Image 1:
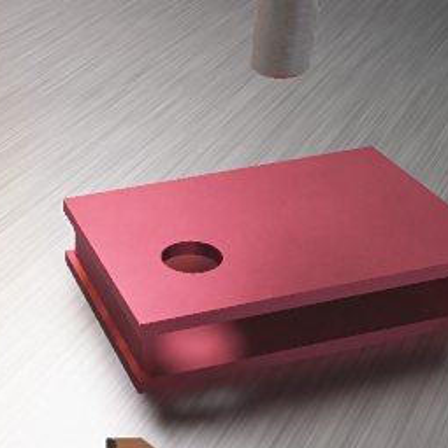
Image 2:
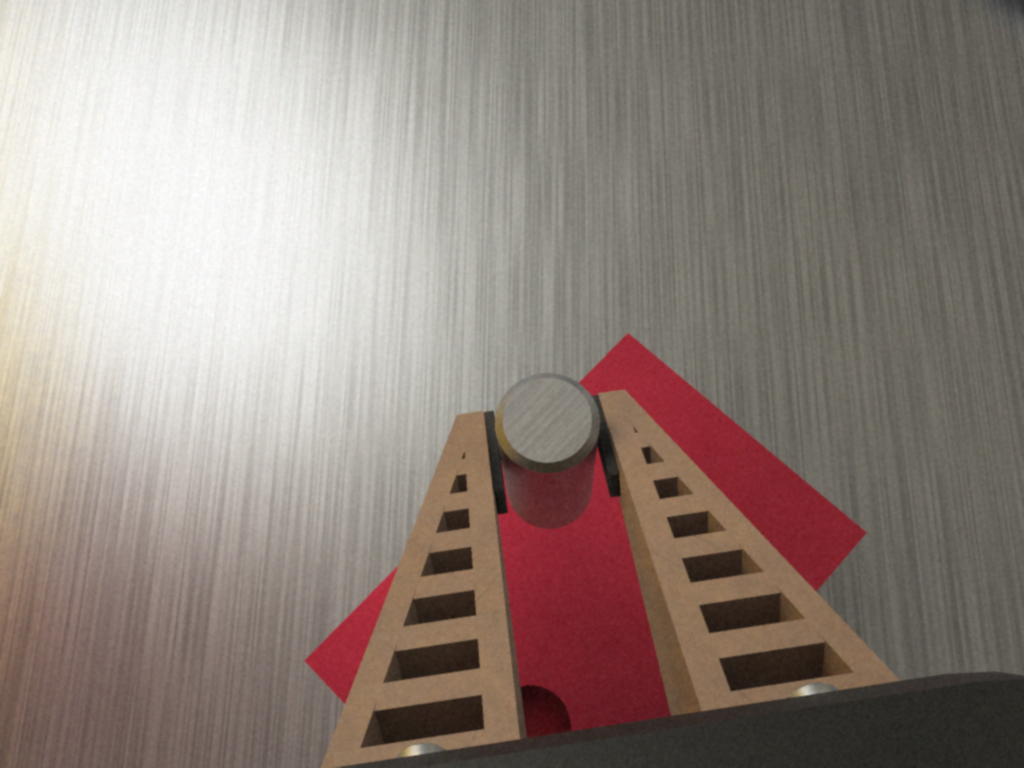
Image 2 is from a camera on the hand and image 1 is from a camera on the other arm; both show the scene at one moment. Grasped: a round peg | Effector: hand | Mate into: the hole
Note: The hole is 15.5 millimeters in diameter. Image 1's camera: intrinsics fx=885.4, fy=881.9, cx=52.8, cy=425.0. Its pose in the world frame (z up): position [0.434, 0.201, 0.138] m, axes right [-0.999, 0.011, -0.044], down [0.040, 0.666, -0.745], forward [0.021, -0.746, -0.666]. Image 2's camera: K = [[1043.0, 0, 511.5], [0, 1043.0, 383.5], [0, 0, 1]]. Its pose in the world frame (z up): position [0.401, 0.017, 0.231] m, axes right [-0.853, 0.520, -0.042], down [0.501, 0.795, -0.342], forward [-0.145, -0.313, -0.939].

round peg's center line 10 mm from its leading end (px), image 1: (284, 27)
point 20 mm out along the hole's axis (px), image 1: (196, 182)
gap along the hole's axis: 34.4 mm
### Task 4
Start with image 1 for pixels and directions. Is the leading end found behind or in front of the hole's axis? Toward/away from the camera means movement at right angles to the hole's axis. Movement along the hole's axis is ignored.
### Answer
behind
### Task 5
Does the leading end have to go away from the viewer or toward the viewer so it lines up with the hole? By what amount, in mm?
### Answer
34.4 mm toward
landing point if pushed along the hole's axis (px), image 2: (550, 530)
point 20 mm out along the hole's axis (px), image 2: (527, 723)
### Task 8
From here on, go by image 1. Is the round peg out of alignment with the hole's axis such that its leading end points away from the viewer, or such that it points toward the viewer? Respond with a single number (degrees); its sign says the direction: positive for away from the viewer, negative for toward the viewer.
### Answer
0
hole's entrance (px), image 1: (191, 256)
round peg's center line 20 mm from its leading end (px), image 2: (548, 456)
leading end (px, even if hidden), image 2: (549, 488)
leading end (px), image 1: (279, 69)
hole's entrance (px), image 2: (530, 727)
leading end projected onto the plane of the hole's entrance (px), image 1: (263, 195)
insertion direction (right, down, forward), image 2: [0.04, 0.34, 0.94]
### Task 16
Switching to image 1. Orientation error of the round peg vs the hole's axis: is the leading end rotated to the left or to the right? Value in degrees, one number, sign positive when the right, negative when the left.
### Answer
0
